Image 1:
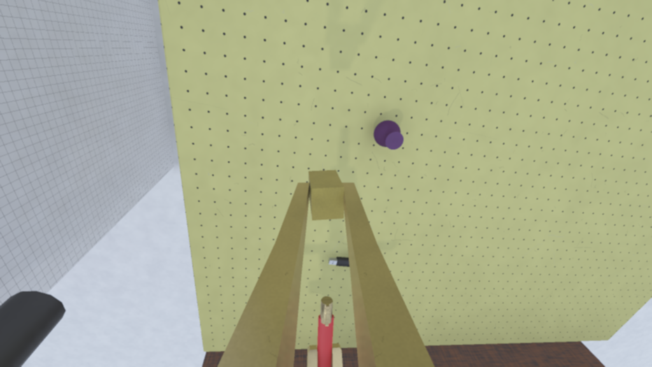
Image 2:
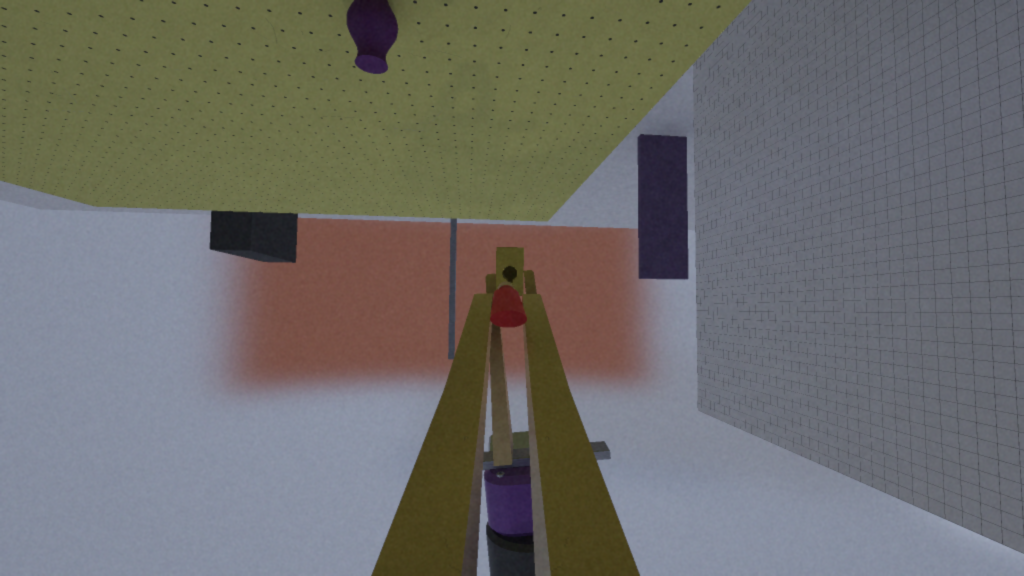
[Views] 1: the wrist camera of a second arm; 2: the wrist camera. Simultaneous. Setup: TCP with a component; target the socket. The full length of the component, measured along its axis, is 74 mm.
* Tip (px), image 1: [326, 300]
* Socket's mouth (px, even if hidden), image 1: [325, 208]
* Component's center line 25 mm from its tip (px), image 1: [325, 329]
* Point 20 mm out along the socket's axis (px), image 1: [325, 237]
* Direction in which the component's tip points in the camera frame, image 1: [0.04, -0.95, -0.31]
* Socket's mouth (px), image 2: [509, 273]
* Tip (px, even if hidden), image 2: [505, 289]
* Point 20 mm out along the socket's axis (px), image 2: [508, 274]
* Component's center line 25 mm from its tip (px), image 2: [506, 296]
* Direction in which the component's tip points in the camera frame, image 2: [-0.03, -0.11, 0.99]
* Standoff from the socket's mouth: 65.1 mm
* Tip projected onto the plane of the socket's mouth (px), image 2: [510, 281]
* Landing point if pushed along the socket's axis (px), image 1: [325, 212]
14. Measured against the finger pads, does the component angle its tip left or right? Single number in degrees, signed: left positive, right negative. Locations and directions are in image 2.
+0.9
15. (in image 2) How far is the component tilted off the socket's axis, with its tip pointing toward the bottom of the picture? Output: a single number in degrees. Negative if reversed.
-1.8
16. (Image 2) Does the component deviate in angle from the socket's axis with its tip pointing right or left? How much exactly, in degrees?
2.9 degrees left
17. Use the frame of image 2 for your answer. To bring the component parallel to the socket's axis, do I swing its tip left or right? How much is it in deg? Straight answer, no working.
2.9 degrees right
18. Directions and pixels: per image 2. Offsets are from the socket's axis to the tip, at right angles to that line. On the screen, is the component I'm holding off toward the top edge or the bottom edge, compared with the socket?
bottom
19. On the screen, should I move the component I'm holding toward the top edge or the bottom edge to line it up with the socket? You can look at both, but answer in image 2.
top
